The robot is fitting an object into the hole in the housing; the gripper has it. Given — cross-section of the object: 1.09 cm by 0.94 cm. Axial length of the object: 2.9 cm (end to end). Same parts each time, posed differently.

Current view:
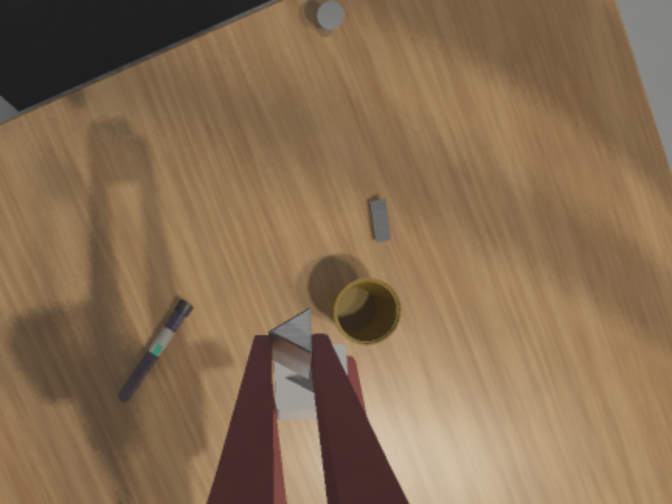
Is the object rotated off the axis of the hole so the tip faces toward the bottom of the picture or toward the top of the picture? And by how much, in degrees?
0 deg
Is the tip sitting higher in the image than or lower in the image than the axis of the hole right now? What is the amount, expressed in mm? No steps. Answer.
higher, 1.0 mm
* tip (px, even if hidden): (295, 359)
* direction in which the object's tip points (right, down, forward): [0.11, 0.23, 0.97]
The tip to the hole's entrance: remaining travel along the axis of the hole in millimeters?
Unclear when looking along the axis: about 3 to 22 mm. A side view would settle it.

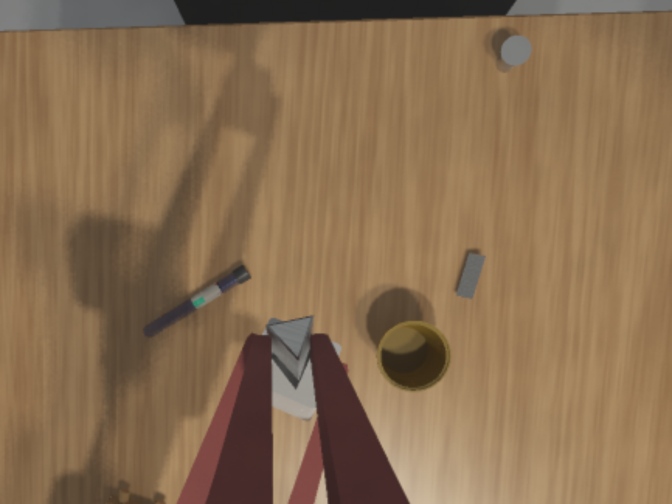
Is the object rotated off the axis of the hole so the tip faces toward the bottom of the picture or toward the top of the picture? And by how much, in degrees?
up, 3 deg
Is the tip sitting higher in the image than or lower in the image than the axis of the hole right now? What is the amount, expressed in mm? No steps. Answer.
higher, 0.5 mm
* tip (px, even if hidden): (293, 357)
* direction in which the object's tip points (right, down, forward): [0.12, 0.19, 0.97]
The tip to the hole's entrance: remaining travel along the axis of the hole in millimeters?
Unclear when looking along the axis: about 0 to 6 mm. A side view would settle it.

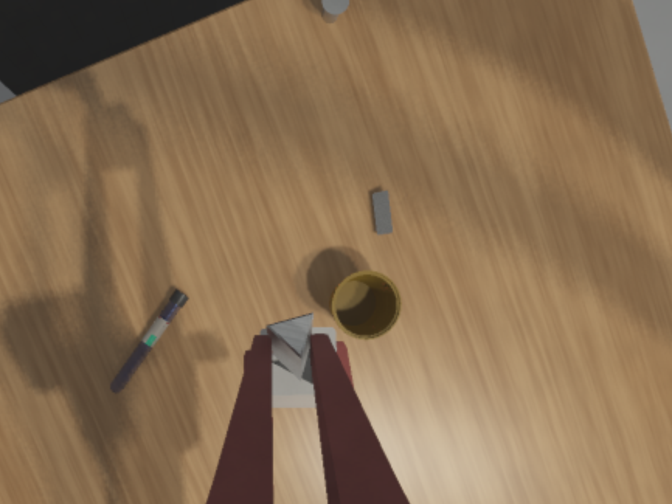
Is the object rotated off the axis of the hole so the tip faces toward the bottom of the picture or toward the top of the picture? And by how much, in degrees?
up, 1 deg
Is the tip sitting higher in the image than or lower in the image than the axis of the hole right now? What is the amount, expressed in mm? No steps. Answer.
lower, 1.2 mm
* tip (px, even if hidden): (294, 358)
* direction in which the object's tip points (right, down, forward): [0.12, 0.21, 0.97]
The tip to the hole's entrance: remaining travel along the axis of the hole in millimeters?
Unclear when looking along the axis: about 0 to 11 mm. A side view would settle it.

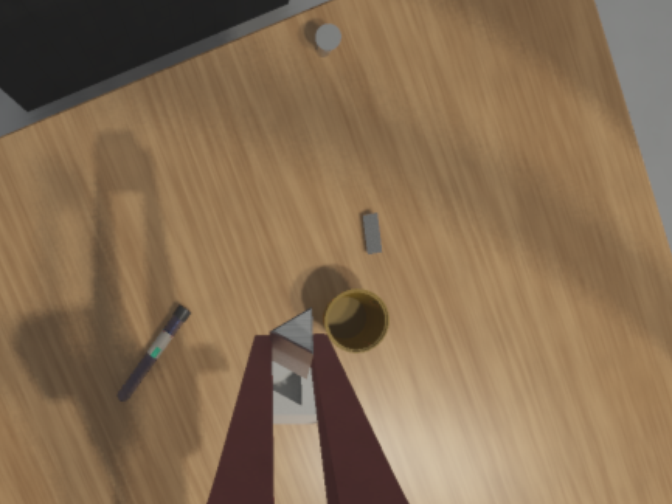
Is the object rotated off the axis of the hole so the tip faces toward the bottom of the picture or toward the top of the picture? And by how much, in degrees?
0 deg
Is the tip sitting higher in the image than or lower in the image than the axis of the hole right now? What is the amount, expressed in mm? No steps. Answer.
0.0 mm
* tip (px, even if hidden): (294, 359)
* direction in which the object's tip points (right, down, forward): [0.08, 0.23, 0.97]
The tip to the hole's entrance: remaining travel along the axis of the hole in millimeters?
Unclear when looking along the axis: about 20 to 41 mm. A side view would settle it.

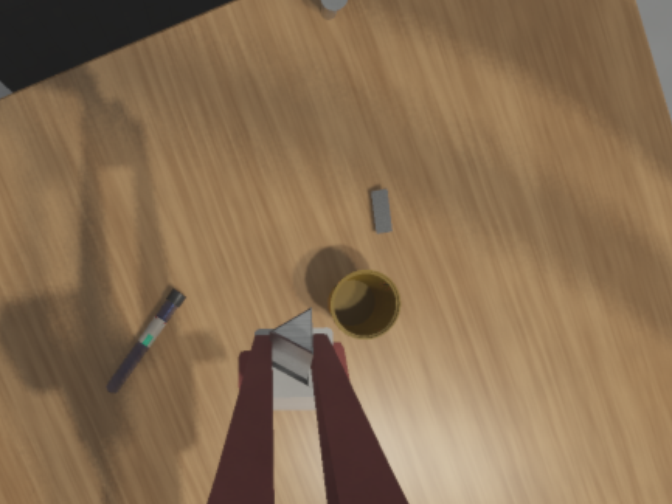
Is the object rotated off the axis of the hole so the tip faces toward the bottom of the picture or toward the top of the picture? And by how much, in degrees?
0 deg
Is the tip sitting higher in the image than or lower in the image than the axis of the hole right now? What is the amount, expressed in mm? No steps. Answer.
0.0 mm
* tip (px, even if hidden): (294, 359)
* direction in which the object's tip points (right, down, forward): [0.08, 0.22, 0.97]
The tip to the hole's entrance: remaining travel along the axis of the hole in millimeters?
Unclear when looking along the axis: about 0 to 6 mm. A side view would settle it.

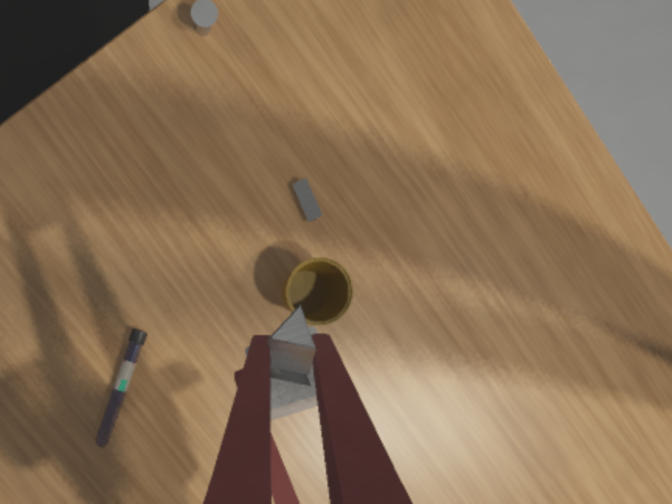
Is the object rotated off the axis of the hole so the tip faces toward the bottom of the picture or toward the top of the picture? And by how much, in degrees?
0 deg
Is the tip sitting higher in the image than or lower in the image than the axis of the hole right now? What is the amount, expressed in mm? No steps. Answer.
higher, 0.4 mm
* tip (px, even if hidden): (291, 359)
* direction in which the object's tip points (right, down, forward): [0.08, 0.22, 0.97]
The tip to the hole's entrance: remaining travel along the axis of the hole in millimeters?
Unclear when looking along the axis: about 0 to 12 mm. A side view would settle it.

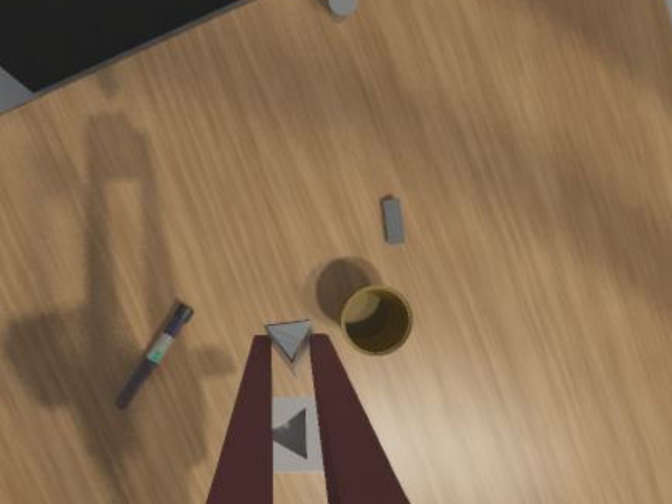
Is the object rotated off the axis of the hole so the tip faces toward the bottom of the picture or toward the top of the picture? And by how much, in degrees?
up, 2 deg
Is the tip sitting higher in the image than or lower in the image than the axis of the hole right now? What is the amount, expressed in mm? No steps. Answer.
higher, 20.3 mm
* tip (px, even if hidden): (294, 356)
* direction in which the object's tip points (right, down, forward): [0.15, 0.15, 0.98]
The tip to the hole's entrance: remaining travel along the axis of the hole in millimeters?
Unclear when looking along the axis: about 0 to 3 mm. A side view would settle it.

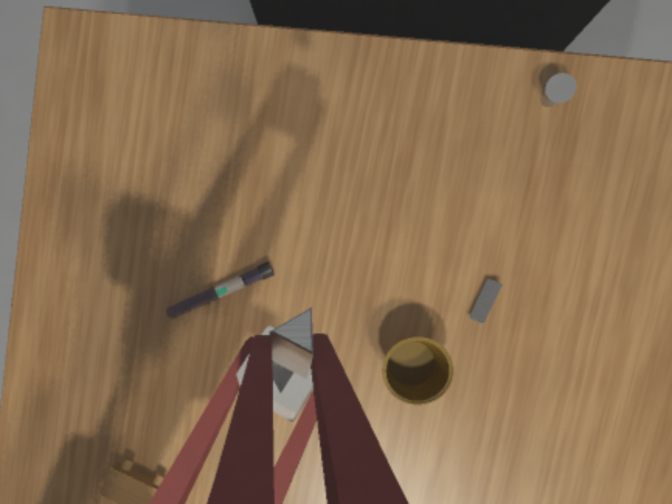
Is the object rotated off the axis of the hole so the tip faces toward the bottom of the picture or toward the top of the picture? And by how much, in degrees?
0 deg
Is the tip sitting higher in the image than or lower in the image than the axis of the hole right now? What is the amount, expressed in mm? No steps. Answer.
lower, 2.4 mm
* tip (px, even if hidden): (294, 359)
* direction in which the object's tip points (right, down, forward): [0.08, 0.22, 0.97]
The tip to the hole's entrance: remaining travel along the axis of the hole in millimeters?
Unclear when looking along the axis: about 6 to 26 mm. A side view would settle it.
